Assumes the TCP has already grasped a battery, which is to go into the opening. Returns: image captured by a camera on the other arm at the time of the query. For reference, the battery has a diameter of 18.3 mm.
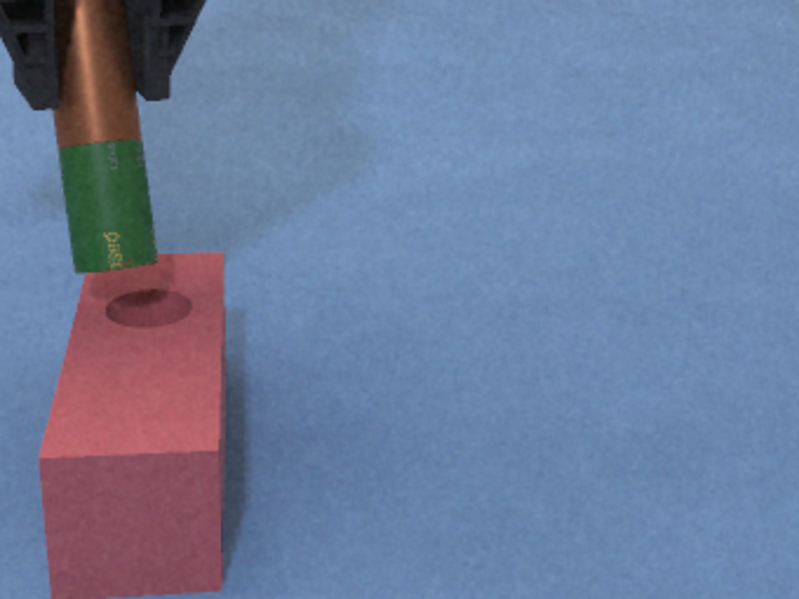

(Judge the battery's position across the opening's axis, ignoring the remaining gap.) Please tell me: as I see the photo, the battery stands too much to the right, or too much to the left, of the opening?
Too much to the left
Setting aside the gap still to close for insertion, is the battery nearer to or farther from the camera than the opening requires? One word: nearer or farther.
nearer
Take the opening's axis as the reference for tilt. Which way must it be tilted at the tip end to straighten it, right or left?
left
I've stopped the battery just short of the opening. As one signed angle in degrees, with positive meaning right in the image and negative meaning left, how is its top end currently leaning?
-4°
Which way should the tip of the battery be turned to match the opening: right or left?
Left
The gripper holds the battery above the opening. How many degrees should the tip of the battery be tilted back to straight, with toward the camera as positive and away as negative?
-23°
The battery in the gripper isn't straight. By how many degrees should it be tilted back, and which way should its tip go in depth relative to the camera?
23°, tip away from the camera
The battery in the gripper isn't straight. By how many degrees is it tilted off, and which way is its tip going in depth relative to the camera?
23°, tip toward the camera
